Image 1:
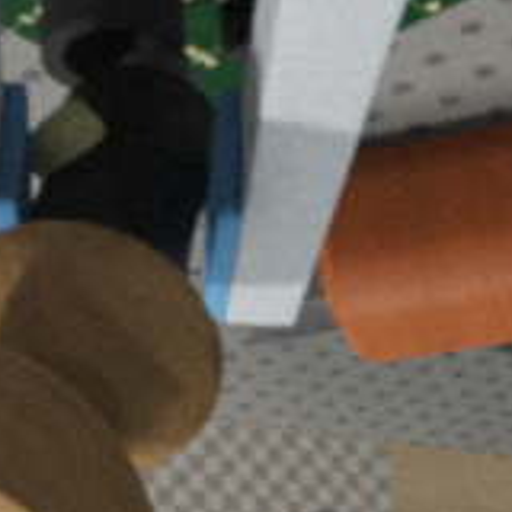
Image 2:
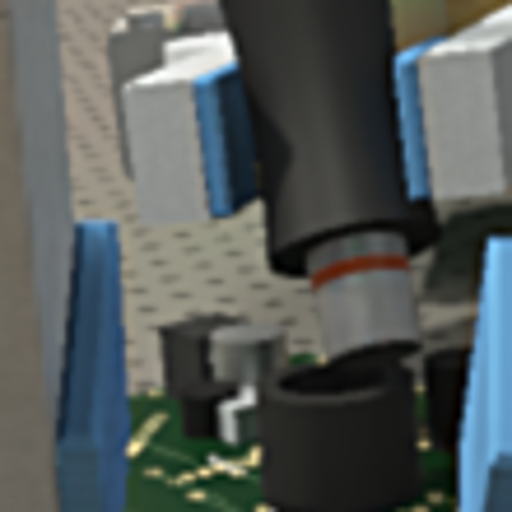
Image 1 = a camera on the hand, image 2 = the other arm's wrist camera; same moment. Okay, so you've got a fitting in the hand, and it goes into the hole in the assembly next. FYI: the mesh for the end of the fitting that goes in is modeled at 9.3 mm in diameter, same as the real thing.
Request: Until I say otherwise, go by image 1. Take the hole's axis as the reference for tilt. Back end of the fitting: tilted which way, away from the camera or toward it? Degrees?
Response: Toward the camera, 29°
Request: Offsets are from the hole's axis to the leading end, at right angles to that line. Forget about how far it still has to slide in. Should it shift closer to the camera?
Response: Yes
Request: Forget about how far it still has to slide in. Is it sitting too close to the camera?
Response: No
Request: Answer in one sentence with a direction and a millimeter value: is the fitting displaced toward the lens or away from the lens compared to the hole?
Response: It is displaced 1.7 mm away from the lens.
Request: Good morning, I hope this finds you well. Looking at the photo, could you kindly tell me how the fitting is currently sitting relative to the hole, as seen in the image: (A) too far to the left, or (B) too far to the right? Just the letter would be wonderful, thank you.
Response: B
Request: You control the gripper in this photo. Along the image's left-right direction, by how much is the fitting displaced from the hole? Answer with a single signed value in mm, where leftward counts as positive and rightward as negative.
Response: -4.4 mm
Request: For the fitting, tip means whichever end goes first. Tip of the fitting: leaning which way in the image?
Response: Right
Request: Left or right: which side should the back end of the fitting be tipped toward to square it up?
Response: Right
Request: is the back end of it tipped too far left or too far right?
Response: left
